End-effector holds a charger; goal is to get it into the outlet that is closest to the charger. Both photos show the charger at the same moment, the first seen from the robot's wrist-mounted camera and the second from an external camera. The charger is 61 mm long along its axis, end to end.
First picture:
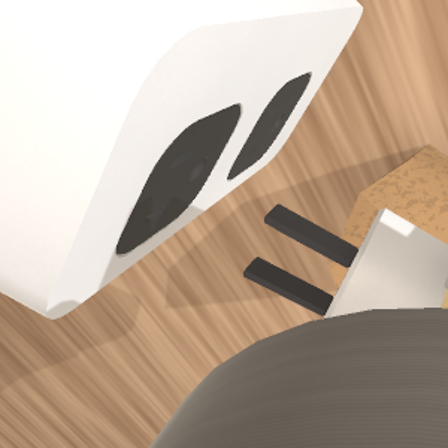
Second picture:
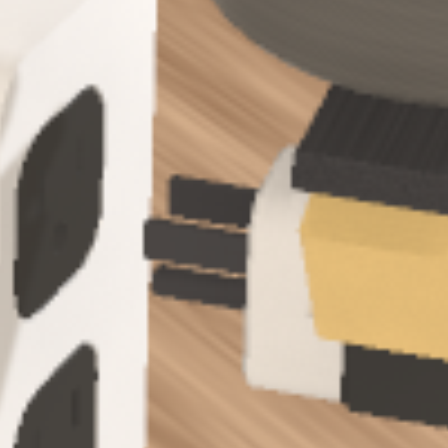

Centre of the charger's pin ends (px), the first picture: x=268, y=229
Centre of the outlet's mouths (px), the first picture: x=183, y=178
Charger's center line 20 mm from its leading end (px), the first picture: x=361, y=279
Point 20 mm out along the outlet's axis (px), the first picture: x=281, y=248
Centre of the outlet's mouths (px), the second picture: x=60, y=202
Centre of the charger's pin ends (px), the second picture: x=155, y=245
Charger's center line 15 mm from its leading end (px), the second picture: x=252, y=261
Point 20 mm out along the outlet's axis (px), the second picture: x=181, y=232
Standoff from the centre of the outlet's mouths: 15.9 mm
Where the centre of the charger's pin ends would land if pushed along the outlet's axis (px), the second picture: x=59, y=221
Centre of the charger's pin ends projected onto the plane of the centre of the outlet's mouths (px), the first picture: x=191, y=173

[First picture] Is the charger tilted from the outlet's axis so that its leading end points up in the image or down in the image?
Down

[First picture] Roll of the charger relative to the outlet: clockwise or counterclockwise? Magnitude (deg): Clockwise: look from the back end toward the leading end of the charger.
Counterclockwise, 1 degree

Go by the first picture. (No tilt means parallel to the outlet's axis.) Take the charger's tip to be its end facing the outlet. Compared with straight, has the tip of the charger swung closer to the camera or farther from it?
farther

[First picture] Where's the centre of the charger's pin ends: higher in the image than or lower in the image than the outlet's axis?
Higher

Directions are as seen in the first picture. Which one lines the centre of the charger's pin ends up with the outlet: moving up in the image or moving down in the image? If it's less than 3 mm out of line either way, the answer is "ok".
ok

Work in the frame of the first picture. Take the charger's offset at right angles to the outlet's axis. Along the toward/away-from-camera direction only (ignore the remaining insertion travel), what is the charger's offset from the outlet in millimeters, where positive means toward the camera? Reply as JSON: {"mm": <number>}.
{"mm": -2.8}

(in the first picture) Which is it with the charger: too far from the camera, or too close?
Too far from the camera, 2.8 mm.
